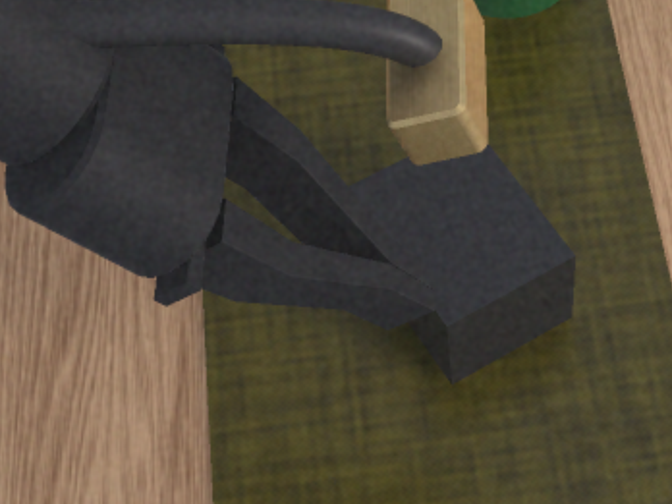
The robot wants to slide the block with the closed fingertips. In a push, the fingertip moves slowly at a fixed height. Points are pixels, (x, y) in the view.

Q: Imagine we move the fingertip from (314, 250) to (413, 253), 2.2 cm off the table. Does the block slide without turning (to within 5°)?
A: No
